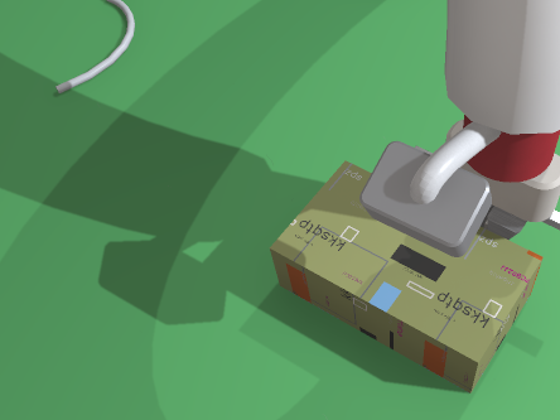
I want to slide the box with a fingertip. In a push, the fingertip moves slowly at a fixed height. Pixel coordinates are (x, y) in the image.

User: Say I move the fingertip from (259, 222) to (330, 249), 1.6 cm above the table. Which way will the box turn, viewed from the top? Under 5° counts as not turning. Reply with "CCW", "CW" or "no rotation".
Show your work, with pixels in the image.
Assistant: In the image, it goes mostly right.
The center of mass is at (405, 272). Projected to the push's height, it's at (405, 277).
The push's line passes through the center of mass.
Pushing right, through the center of mass, slides it with almost no turn.
Answer: no rotation
